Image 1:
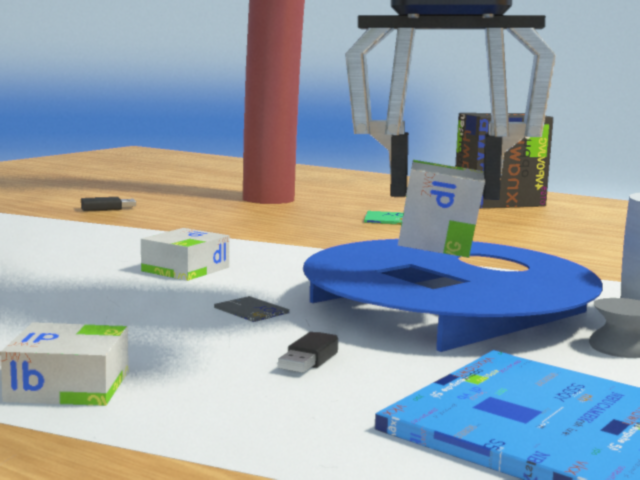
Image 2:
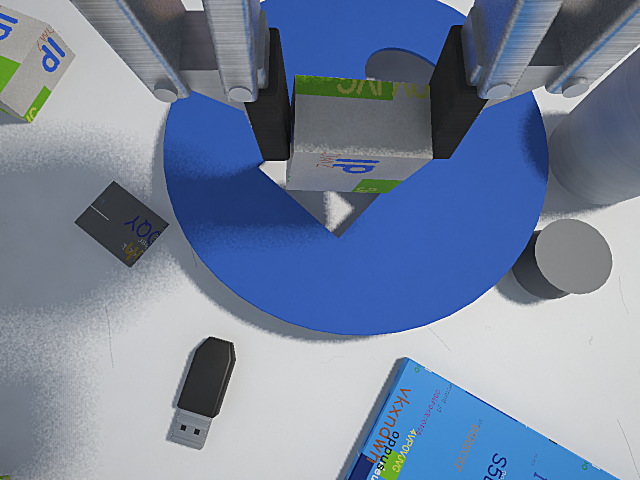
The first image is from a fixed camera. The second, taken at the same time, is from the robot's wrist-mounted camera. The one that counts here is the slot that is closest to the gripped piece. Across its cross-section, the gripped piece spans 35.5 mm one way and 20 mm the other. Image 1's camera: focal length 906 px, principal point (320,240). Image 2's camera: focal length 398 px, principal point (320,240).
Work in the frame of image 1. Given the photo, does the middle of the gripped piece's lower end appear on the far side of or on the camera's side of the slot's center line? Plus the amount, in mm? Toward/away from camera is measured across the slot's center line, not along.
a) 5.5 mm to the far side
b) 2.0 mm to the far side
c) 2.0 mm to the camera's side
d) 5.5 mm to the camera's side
c
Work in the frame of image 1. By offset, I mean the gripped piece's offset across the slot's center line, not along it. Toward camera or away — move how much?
2.0 mm away from the camera.
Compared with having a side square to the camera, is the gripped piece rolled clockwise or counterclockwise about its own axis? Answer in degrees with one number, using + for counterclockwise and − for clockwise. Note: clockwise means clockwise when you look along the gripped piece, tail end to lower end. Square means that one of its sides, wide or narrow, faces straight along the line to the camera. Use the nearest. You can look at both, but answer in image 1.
2
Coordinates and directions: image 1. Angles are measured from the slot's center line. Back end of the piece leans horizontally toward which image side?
Right
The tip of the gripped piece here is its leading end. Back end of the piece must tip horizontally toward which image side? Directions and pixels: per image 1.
Left
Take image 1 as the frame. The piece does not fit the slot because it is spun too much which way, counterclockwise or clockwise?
counterclockwise
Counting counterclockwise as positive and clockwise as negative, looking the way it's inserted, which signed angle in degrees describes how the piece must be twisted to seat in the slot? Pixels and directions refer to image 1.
-43°
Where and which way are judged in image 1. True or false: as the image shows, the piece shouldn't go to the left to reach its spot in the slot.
False
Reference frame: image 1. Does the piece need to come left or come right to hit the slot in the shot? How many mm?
Left, 5.4 mm
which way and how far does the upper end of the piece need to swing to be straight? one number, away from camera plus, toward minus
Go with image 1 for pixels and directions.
+7°
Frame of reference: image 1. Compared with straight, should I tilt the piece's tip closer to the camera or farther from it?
Closer to the camera.
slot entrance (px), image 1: (421,275)
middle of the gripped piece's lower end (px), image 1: (433,245)
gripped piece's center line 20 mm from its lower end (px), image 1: (440,207)
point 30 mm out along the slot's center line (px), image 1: (424,218)
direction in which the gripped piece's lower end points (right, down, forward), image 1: [-0.13, 0.93, 0.35]
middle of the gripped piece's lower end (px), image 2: (337,163)
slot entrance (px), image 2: (321,177)
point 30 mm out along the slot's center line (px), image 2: (322,140)
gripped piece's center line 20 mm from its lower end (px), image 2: (349,143)
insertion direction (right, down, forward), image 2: [-0.01, 0.23, 0.97]
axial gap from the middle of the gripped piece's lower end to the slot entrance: 16.8 mm
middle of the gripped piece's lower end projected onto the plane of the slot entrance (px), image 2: (334,181)
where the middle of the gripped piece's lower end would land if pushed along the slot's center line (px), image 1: (431,277)
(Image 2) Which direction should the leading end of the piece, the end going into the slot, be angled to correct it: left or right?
right
